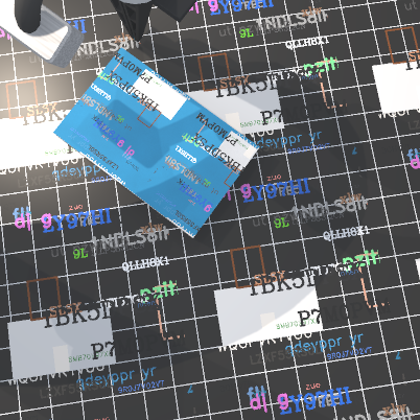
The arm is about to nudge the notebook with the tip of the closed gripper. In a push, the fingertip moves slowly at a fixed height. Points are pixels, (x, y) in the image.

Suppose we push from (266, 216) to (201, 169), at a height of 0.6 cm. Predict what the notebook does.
It slides along with almost no turn.
